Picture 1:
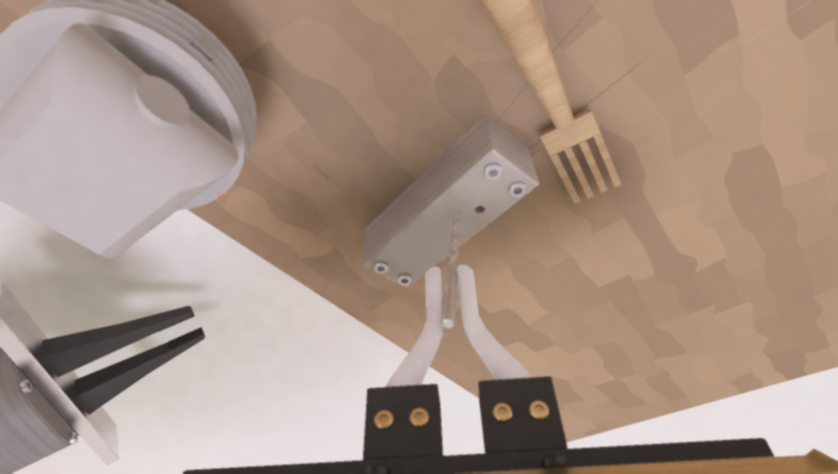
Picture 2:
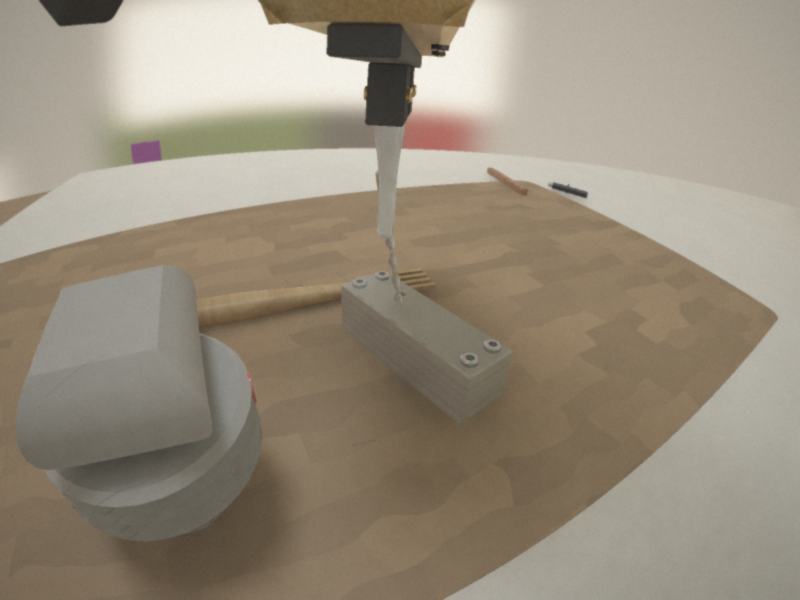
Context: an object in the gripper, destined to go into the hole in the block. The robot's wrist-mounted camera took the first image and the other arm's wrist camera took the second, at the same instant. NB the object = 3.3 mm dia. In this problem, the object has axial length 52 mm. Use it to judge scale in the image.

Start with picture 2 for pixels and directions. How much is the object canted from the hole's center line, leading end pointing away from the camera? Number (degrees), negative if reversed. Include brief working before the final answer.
Leading end at (398,300)
20 mm back along its center line: (391,256)
If it were straight, that would be at (401,253)
The difference has a component of 2.5 px closer to the camera
At about 1.19 px/mm, that's 2.5 / 1.19 = 2.1 mm
Its tail end leans asin(2.1 / 20) = 6° that way, so its leading end points farther from the camera
Answer: 6

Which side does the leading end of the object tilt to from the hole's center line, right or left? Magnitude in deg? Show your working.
Leading end at (398,300)
20 mm back along its center line: (391,256)
If it were straight, that would be at (401,253)
The difference has a component of 9.1 px left
At about 2.78 px/mm, that's 9.1 / 2.78 = 3.3 mm
Its tail end leans asin(3.3 / 20) = 9° that way, so its leading end points right
Answer: right, 9°

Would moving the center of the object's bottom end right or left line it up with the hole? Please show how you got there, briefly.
Leading end at (398,300), hole at (400,294)
Gap along the axis ≈ 1.9 mm
Pushed straight in, it lands at (398,304)
Its miss has a component of 1.9 px left
Scale that way ≈ 2.52 px/mm
Offset = 1.9 / 2.52 = 0.8 mm
Answer: right

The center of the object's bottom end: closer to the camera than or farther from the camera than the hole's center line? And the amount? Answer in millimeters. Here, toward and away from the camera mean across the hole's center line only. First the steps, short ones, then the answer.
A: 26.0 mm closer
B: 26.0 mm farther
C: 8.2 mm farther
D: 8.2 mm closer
Picture 2: leading end at (398,300), hole at (400,294)
Picture 1: leading end at (457,214), hole at (479,210)
Let g be the gap along the axis, d the offset away from picture 2's camera, and s the offset to the right in picture 2
s ≈ -0.8 mm
In picture 2 it looks -2.5 mm out along the axis: 0.86 g + 0.51 d = -2.5
In picture 1 it looks -8.1 mm across the axis (right is positive): 1.0 d - 0.07 s = -8.1
Solving: g = 1.9 mm, d = -8.2 mm
Answer: D

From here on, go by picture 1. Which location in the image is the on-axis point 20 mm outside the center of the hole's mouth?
(486,251)

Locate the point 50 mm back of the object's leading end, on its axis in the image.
(448,318)

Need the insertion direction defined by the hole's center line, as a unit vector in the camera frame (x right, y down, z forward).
[-0.02, -0.71, 0.70]

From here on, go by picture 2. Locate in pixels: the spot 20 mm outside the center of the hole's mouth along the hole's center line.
(403,249)

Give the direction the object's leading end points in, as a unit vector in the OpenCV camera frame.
[0.10, 0.78, 0.62]

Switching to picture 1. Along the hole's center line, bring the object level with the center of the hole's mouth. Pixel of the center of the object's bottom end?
(456,211)

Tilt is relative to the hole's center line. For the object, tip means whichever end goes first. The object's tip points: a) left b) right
b

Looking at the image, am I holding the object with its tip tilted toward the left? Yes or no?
No
